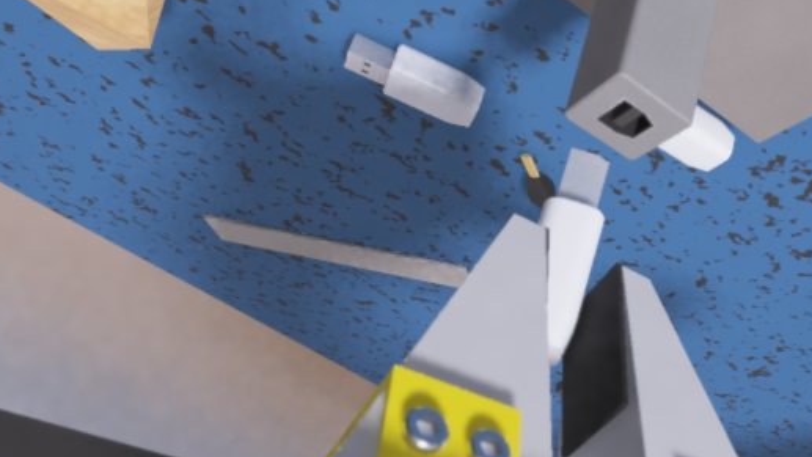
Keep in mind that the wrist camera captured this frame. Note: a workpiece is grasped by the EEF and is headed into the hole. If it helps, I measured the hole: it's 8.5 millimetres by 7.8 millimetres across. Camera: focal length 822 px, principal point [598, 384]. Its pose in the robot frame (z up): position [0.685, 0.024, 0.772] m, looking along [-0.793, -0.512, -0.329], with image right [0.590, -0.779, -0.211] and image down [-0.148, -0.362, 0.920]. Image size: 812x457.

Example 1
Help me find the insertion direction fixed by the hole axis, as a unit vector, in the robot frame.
[0.00, 0.00, -1.00]
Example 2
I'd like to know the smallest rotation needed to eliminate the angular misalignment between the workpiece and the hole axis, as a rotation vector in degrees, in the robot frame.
[0, 2, 0]
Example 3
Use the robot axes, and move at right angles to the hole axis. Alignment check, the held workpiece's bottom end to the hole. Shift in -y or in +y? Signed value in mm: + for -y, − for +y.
0.7
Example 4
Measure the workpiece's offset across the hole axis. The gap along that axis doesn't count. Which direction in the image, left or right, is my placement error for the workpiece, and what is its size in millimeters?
Left, 4.8 mm
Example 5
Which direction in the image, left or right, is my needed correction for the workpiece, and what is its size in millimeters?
Right, 4.8 mm
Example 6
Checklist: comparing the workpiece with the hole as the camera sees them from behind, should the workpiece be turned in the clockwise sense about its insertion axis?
Yes
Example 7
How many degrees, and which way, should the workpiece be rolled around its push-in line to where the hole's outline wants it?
28.6° clockwise.
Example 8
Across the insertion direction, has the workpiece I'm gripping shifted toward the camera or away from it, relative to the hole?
It has shifted away from the camera.
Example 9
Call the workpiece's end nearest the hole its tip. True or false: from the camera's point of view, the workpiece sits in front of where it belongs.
False
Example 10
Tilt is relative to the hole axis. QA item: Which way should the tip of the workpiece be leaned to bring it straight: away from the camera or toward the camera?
The tip should be leaned 2.0° away from the camera.
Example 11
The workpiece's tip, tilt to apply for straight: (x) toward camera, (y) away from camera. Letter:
y
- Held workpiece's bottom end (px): [588, 163]
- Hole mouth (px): [626, 121]
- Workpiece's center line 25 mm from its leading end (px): [554, 283]
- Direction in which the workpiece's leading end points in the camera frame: [0.24, -0.92, 0.30]
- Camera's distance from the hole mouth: 15.6 cm
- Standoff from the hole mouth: 5.9 mm
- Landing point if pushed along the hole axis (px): [595, 137]
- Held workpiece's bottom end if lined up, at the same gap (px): [620, 148]
